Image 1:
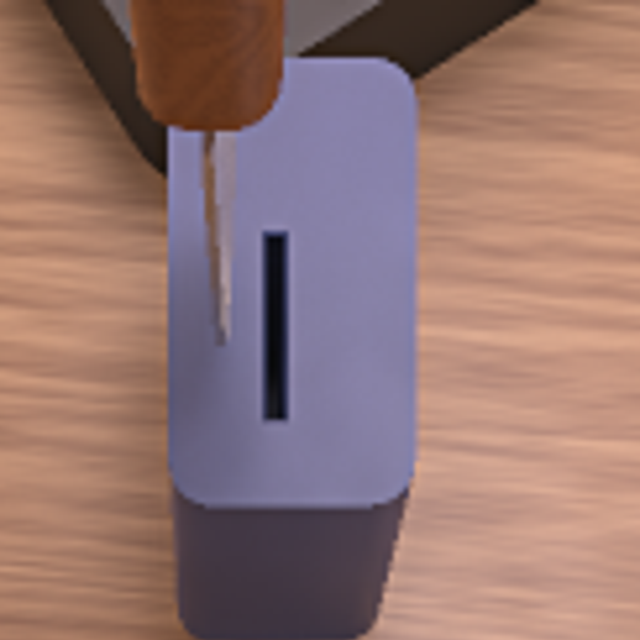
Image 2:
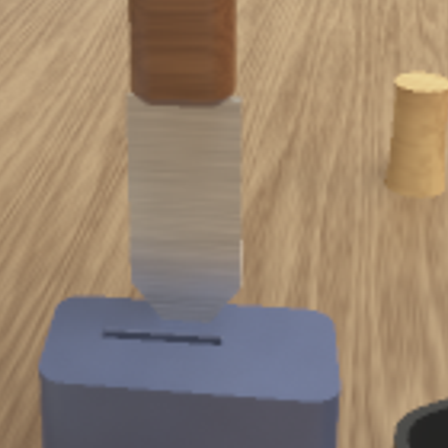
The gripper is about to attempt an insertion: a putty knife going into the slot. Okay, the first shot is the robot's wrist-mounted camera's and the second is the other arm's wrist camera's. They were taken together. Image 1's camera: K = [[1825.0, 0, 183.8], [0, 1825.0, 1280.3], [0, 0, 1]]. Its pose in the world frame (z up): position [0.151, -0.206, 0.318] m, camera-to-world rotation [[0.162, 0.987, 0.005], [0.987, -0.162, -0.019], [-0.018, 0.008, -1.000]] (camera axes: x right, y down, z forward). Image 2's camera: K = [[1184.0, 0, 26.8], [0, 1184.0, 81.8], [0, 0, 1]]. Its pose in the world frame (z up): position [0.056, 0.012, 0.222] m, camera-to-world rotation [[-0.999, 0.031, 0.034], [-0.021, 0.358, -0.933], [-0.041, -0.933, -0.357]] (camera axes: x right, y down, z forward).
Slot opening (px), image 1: [275, 326]
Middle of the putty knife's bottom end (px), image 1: [227, 291]

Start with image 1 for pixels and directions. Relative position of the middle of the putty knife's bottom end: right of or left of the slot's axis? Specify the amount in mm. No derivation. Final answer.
Left, 6.0 mm
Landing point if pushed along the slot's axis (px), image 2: [185, 321]
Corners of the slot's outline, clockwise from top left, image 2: [104, 329], [221, 336], [220, 344], [102, 336]
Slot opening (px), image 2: [161, 336]
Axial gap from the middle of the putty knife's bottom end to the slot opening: 0.2 mm

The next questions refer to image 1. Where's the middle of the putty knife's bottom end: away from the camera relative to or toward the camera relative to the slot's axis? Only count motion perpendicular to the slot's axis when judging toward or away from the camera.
Away

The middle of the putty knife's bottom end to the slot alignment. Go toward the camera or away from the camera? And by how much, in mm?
Toward, 4.0 mm

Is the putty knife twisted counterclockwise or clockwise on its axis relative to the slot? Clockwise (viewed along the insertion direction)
Clockwise
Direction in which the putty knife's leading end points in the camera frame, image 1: [0.05, -0.02, 1.00]

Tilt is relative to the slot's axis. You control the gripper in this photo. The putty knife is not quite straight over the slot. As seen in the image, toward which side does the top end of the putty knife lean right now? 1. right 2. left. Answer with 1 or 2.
2

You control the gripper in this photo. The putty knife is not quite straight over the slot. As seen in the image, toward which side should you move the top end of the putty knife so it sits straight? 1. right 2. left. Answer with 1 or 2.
1
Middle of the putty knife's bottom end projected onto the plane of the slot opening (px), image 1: [227, 292]
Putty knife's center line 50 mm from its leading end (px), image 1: [211, 16]
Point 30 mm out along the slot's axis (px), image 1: [284, 179]
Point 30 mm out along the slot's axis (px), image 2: [161, 194]
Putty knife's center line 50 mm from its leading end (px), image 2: [183, 75]
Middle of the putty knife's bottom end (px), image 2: [185, 320]
